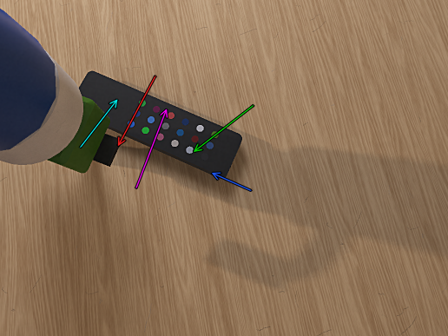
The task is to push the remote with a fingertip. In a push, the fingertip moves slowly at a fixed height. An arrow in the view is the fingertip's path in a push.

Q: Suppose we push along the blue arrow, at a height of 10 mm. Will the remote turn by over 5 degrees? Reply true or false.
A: false
